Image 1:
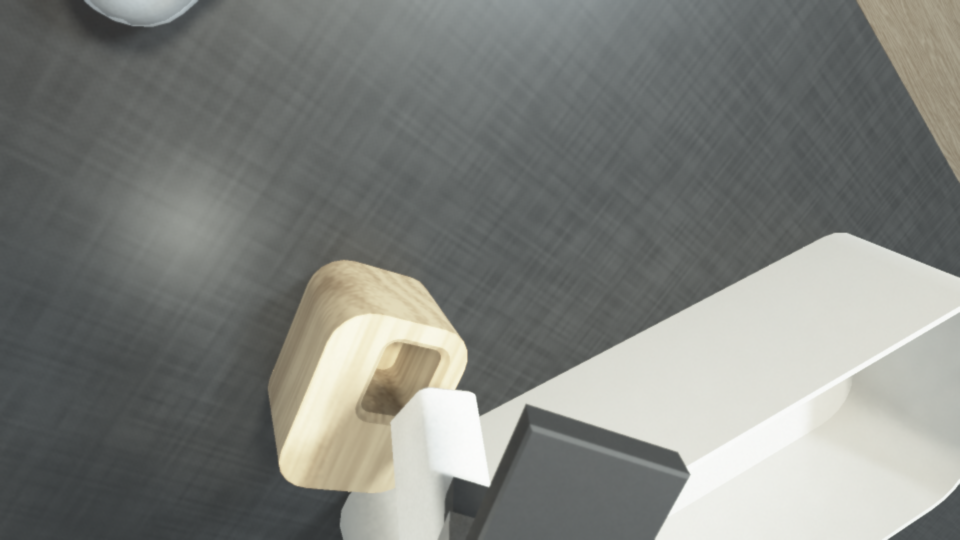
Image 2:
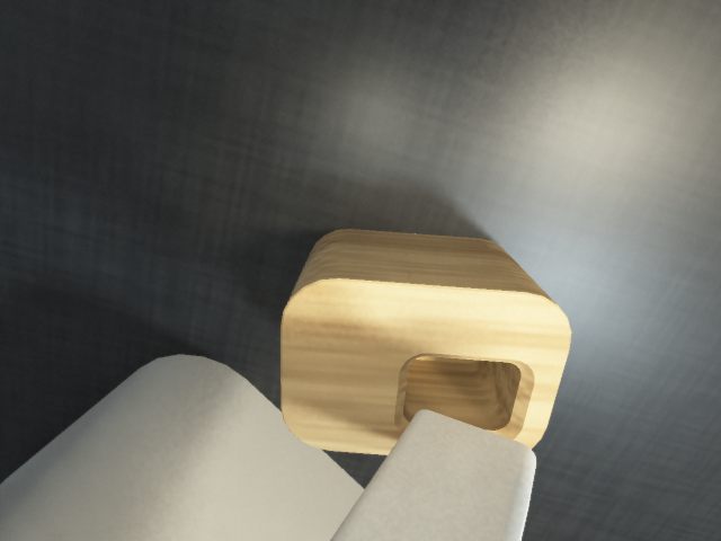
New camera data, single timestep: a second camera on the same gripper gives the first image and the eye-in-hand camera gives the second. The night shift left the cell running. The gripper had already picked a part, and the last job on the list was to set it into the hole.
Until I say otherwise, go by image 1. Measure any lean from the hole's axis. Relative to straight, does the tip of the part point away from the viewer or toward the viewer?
toward
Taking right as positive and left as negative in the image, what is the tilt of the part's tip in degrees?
19°
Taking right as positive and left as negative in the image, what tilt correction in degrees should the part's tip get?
-19°
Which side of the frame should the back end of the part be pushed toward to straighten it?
Right
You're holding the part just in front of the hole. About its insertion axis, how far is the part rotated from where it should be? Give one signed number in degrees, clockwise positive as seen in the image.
-5°
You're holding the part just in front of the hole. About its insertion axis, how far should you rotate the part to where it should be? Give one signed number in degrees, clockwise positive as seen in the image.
+5°
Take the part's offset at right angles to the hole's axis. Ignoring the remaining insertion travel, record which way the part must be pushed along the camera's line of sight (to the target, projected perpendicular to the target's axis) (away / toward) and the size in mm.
Toward, 3.6 mm
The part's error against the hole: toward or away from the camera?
Away
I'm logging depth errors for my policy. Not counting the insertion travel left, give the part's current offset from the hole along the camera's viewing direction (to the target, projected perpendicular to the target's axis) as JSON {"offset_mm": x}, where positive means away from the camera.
{"offset_mm": 3.6}
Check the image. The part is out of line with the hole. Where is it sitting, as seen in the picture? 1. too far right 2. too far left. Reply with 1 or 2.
1
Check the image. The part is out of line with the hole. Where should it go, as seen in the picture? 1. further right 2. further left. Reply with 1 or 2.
2
